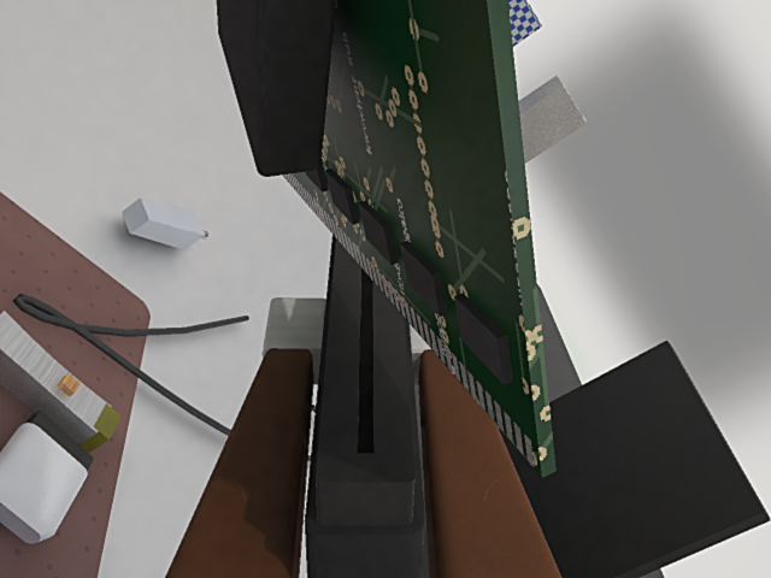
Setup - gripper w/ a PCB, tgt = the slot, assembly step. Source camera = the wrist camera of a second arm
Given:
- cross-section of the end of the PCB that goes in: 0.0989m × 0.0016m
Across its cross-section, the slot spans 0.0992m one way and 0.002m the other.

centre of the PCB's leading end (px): (369, 270)
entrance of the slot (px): (367, 258)
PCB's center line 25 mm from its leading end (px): (332, 112)
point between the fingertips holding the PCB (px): (318, 91)
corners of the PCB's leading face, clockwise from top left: (282, 176), (290, 174), (542, 456), (528, 463)
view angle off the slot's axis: 62.0 degrees
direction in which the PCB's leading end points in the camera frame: [0.19, 0.83, 0.52]
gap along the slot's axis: 7.5 mm
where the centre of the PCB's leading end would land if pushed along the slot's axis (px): (369, 312)
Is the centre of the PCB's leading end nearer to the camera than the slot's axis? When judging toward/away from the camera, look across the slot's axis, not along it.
yes
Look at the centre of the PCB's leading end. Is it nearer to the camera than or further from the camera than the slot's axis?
nearer
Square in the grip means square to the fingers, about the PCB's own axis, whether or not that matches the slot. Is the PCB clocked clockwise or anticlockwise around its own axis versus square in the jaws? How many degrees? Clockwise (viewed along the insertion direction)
anticlockwise, 3.3 degrees
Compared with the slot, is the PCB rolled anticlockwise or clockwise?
anticlockwise
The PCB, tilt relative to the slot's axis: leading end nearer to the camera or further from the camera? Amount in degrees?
further, 1.4 degrees
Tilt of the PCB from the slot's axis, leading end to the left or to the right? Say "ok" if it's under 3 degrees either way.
right
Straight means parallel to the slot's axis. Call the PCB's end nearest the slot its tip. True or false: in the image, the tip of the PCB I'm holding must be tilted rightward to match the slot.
False
